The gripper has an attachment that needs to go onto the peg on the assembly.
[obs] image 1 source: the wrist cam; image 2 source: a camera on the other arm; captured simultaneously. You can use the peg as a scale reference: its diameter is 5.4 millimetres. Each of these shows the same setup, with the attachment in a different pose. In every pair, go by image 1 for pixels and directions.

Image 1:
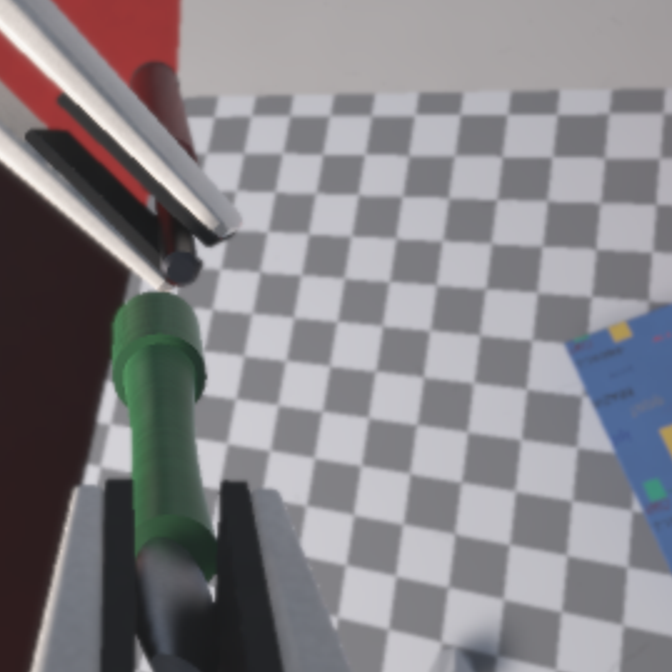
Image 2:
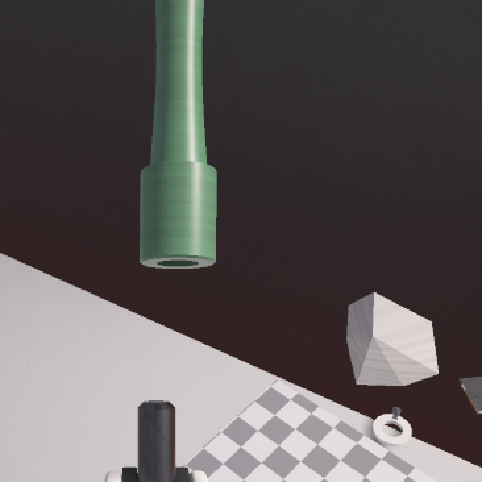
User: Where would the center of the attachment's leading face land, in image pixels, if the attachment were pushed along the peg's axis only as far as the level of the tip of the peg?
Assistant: (152, 273)

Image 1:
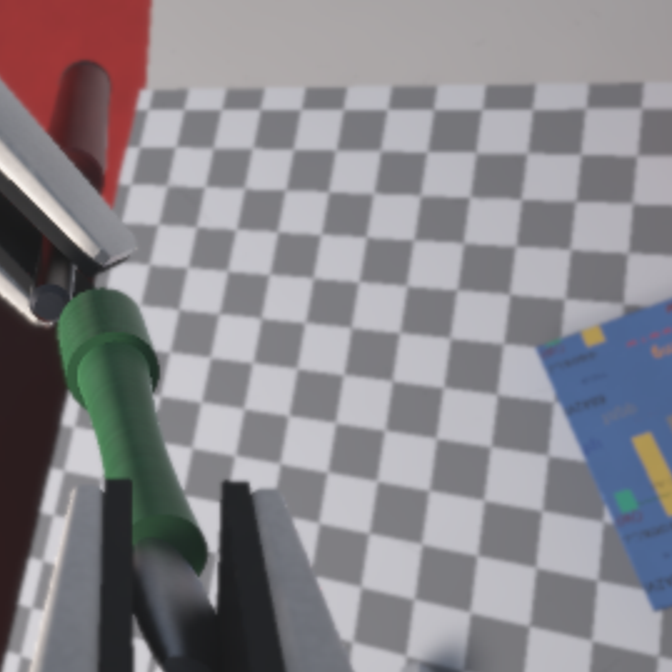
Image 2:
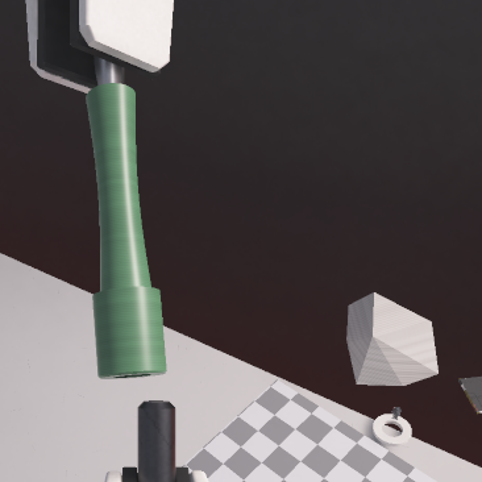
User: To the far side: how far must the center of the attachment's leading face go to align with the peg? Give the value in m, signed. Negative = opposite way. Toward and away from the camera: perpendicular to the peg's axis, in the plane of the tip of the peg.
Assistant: 0.000
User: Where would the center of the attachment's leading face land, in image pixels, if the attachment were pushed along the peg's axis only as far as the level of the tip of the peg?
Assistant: (101, 315)

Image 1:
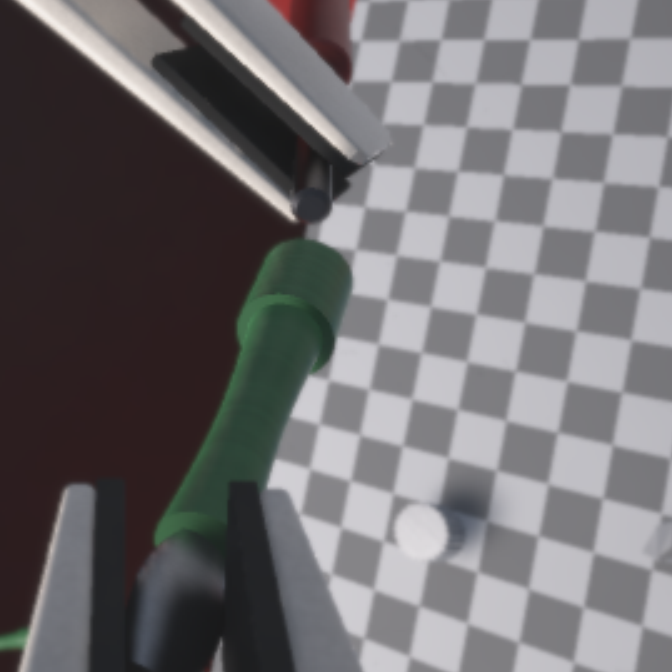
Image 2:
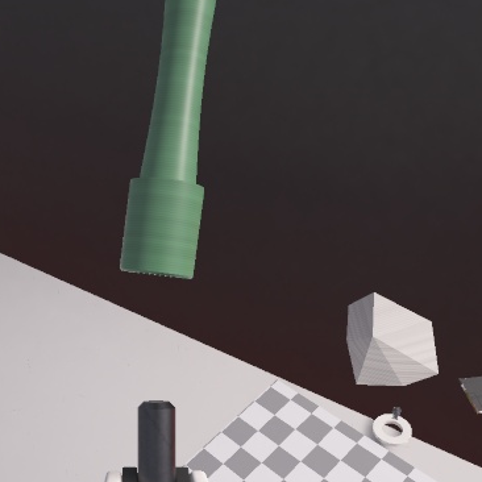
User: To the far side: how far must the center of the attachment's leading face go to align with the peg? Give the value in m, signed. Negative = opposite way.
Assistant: 0.000
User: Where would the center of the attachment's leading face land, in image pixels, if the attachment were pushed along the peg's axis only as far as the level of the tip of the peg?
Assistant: (311, 208)

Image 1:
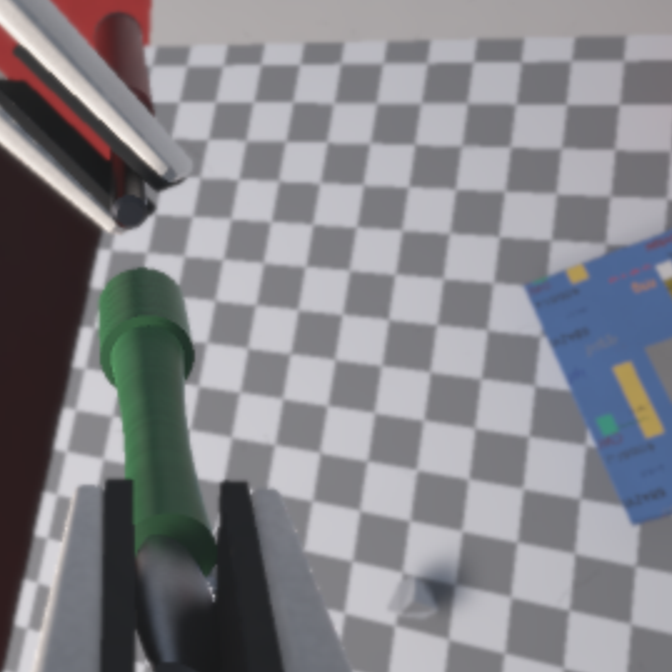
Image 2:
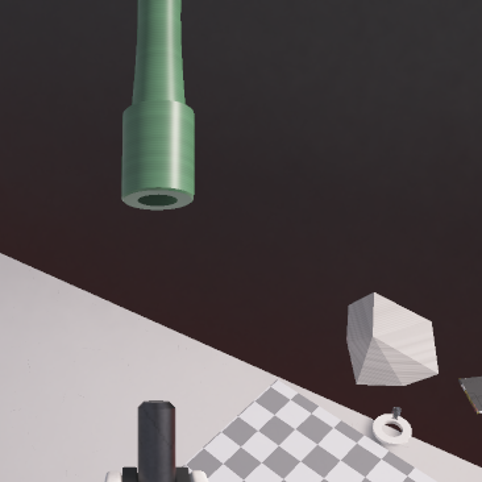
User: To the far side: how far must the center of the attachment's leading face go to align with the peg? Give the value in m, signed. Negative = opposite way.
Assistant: -0.001
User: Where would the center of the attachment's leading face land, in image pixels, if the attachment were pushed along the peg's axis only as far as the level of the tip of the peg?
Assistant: (135, 220)

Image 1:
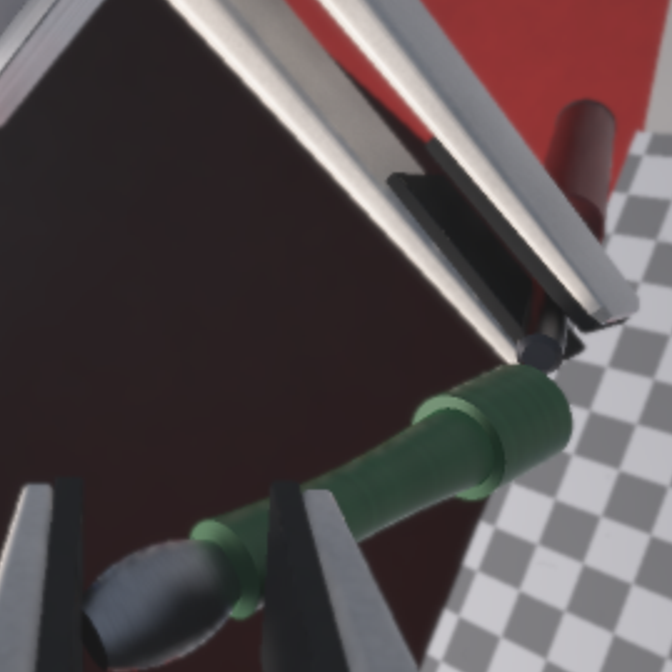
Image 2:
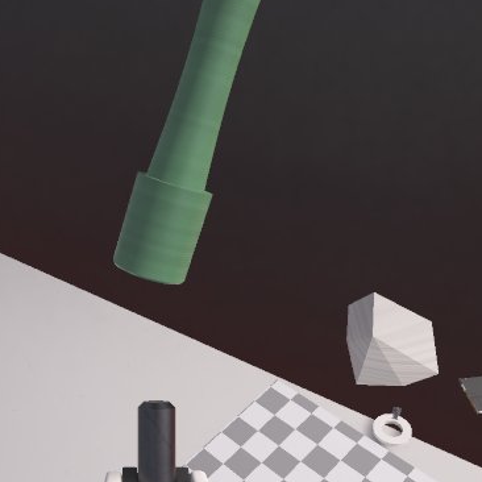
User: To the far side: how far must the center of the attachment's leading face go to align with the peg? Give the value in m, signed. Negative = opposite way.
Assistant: 0.002
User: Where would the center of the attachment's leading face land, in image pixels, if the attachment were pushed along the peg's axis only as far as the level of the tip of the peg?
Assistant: (540, 345)

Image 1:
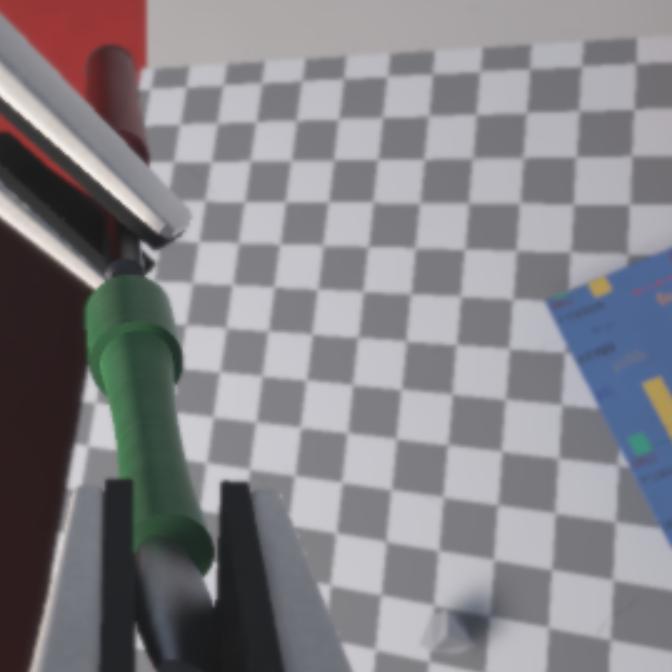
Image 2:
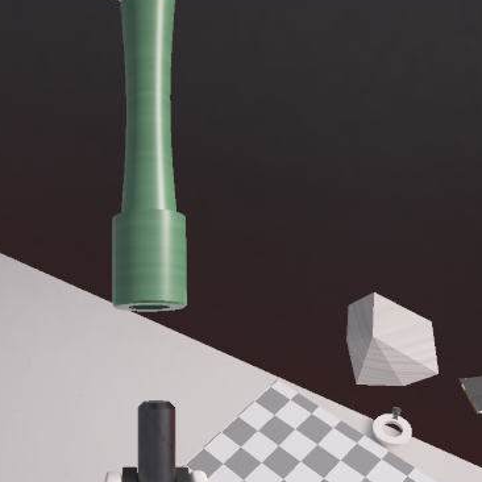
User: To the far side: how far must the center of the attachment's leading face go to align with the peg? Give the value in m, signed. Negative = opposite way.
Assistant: 0.001
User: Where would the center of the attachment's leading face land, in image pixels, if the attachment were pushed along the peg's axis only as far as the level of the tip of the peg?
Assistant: (125, 271)
